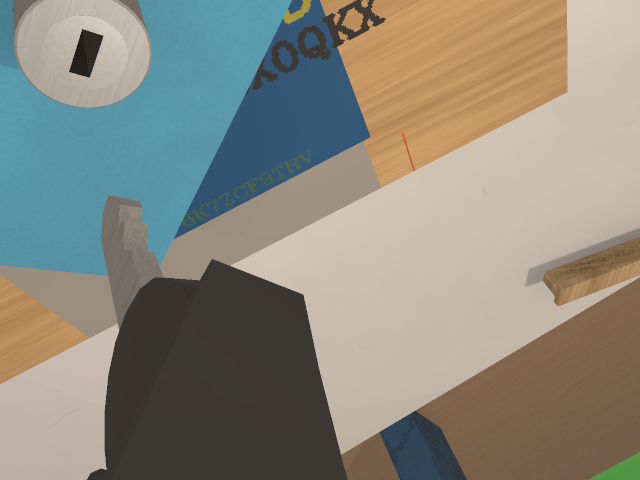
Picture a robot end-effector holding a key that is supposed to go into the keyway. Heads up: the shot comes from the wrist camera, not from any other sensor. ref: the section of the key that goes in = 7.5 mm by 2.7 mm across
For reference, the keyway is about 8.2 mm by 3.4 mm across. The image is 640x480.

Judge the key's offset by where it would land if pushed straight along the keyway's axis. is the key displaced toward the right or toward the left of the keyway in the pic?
toward the right
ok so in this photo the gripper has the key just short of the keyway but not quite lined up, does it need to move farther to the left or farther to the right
farther to the left
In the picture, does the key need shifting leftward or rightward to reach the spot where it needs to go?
It needs shifting leftward.
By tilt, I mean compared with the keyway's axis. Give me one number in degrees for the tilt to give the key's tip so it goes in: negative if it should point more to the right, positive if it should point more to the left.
-2.3°
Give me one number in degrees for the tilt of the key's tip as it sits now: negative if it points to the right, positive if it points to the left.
+2.3°
